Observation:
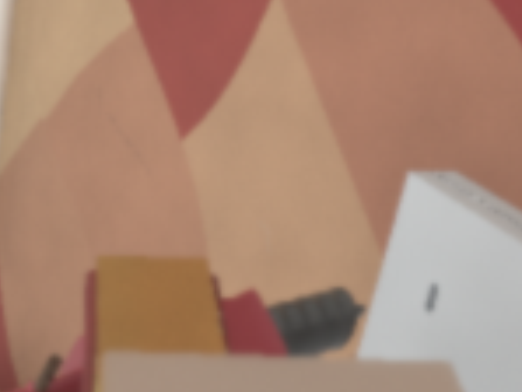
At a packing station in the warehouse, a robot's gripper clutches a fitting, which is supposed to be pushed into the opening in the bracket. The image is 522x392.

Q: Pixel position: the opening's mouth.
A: x=431, y=298
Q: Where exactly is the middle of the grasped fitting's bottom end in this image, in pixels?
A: x=361, y=311
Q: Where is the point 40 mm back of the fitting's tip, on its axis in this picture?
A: x=125, y=377
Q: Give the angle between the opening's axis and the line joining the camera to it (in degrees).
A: 48°
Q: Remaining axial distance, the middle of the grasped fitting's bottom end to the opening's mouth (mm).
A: 11.3 mm
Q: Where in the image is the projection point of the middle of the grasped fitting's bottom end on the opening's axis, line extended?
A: x=373, y=301
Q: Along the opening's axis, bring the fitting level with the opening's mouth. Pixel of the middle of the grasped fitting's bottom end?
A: x=419, y=308
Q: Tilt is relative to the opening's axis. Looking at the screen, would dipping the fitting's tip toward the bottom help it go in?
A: Yes
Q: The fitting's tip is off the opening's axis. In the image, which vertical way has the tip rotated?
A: Up
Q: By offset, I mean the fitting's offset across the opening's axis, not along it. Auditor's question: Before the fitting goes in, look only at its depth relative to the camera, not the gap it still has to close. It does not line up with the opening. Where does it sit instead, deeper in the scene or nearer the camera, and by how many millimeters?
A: Deeper in the scene, 2.9 mm
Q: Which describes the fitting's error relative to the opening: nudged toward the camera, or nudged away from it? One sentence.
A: It's nudged away from the camera.
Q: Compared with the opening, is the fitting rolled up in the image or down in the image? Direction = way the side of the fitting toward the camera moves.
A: Down
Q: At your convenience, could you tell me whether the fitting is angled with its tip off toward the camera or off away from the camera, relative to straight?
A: Toward
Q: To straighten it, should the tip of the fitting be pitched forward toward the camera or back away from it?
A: The tip should be pitched back away from the camera.
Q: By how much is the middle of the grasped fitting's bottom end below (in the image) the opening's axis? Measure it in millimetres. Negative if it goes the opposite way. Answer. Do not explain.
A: 1.4
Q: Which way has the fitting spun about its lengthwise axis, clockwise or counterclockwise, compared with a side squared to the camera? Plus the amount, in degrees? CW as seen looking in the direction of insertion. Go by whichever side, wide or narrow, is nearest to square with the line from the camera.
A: Can't tell exactly from this view: somewhere between 3° counterclockwise and 44° counterclockwise. A closer look or another angle would help.
